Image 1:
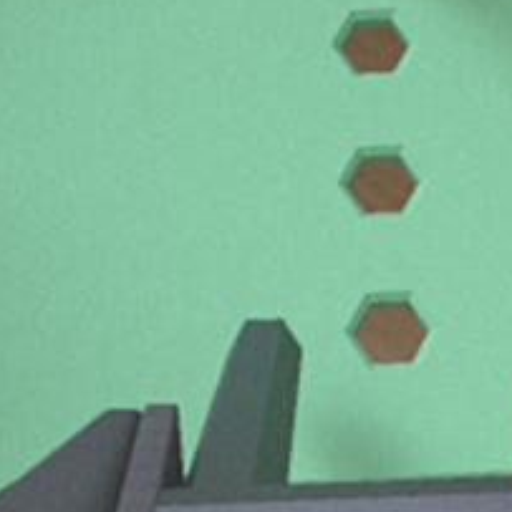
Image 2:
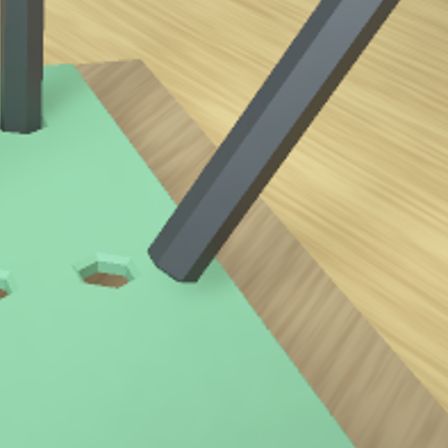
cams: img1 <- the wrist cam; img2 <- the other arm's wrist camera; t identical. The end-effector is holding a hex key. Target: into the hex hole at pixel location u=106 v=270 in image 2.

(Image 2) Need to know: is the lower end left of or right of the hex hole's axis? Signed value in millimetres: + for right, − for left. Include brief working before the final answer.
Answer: Lower end at [169, 269], hex hole at [106, 270]
Gap along the axis ≈ 5.5 mm
Pushed straight in, it lands at [165, 315]
Its miss has a component of 61.9 px right
Scale that way ≈ 9.49 px/mm
Offset = 61.9 / 9.49 = 6.5 mm
So: 6.5
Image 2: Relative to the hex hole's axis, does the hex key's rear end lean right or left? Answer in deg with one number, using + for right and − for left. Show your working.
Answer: Lower end at [169, 269]
20 mm back along its center line: [287, 102]
If it were straight, that would be at [185, 82]
The difference has a component of 106.4 px right
At about 10.84 px/mm, that's 106.4 / 10.84 = 9.8 mm
Its rear end leans asin(9.8 / 20) = 29° that way, so its lower end points left
So: 29
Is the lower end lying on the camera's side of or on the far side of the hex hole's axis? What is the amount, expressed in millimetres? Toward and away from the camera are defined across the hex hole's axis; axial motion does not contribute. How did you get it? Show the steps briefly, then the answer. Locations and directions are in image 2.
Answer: Image 2: lower end at [169, 269], hex hole at [106, 270]
Image 1: lower end at [265, 349], hex hole at [391, 329]
Let g be the gap along the axis, d the offset away from image 2's camera, and s the offset to the right in image 2
s ≈ 6.5 mm
In image 2 it looks 0.4 mm out along the axis: 0.86 g + 0.51 d - 0.01 s = 0.4
In image 1 it looks -9.9 mm across the axis (right is positive): 0.96 d - 0.27 s = -9.9
Solving: g = 5.6 mm, d = -8.5 mm
So: camera's side, 8.5 mm
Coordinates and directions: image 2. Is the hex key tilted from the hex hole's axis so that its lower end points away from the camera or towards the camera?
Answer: towards
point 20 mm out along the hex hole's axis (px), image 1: [393, 231]
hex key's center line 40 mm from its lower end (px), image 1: [232, 500]
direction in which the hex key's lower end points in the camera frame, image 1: [-0.01, -0.18, 0.98]
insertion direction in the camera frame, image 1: [0.02, 0.36, 0.93]
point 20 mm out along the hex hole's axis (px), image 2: [116, 99]
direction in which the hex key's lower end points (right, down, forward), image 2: [-0.51, 0.78, 0.37]
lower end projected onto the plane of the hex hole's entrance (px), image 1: [270, 372]
